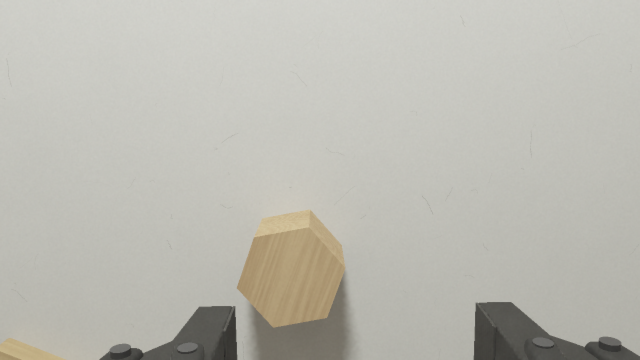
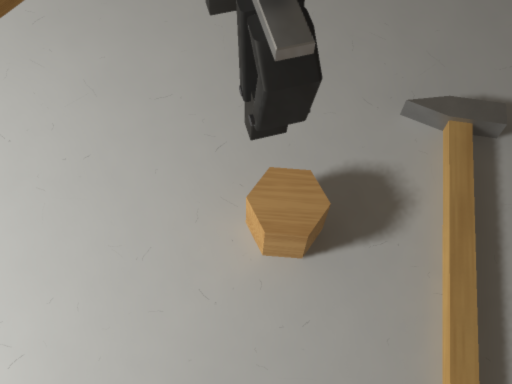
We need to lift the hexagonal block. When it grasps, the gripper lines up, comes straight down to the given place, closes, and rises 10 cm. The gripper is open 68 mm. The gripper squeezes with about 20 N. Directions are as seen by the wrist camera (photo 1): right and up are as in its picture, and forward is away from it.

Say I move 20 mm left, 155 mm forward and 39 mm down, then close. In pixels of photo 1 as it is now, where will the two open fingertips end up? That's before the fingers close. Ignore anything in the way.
(243, 324) and (361, 322)

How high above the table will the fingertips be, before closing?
14 mm

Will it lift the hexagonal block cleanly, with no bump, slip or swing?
No.
